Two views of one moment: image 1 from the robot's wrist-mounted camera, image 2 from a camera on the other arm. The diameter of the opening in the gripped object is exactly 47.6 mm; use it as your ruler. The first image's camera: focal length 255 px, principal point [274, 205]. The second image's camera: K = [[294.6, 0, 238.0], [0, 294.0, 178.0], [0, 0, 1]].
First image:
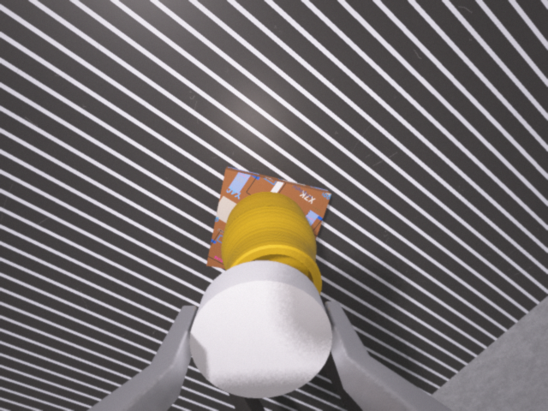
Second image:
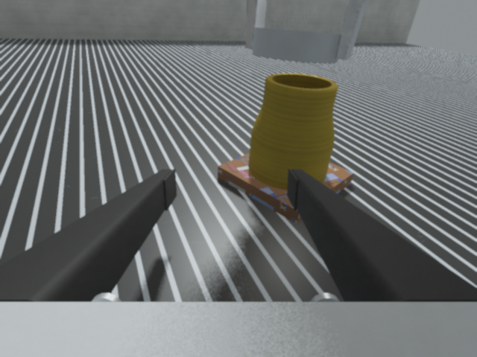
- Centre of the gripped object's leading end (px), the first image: [261, 316]
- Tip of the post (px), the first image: [273, 289]
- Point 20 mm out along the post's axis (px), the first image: [277, 322]
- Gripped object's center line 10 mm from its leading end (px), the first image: [261, 334]
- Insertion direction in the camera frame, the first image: [-0.08, -0.33, 0.94]
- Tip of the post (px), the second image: [301, 80]
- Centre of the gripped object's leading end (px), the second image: [294, 57]
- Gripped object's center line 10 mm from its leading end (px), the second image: [296, 39]
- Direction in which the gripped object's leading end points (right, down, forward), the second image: [-0.08, 0.89, 0.46]
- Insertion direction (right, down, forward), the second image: [-0.06, 0.85, 0.52]
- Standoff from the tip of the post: 1.32 cm
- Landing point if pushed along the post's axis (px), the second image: [290, 79]
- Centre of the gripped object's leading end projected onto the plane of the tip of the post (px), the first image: [260, 295]

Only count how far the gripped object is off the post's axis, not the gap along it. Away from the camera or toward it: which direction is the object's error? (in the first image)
Away from the camera.

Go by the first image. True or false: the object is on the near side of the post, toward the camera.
False

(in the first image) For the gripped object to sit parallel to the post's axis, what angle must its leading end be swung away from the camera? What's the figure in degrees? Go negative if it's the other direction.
-4
